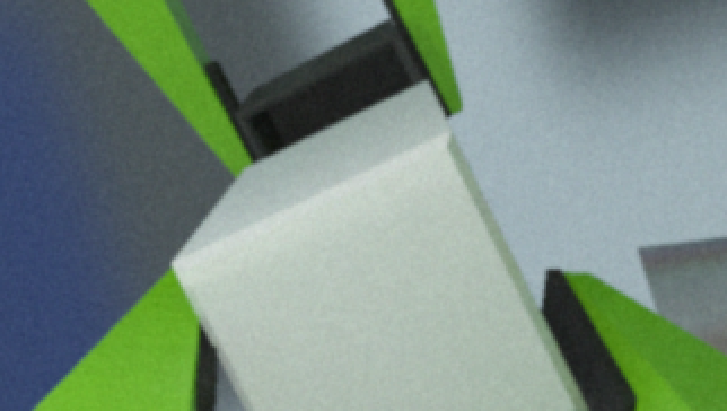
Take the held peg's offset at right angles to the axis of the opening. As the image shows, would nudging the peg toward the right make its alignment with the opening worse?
Yes
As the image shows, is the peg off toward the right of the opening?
Yes
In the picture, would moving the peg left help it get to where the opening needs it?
Yes
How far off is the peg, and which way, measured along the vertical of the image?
2 mm toward the bottom
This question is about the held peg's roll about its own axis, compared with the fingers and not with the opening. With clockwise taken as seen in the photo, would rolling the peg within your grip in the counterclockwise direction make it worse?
Yes
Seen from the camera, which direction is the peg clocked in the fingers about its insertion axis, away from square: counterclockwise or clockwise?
counterclockwise
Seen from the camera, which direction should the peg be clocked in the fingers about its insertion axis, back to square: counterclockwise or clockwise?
clockwise
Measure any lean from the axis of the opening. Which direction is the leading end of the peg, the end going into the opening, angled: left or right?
right
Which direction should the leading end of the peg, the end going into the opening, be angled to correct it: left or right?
left
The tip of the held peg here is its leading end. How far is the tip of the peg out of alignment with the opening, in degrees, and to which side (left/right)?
1.7 degrees, right
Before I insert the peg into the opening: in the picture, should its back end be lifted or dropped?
Dropped
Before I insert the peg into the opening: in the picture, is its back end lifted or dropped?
Lifted
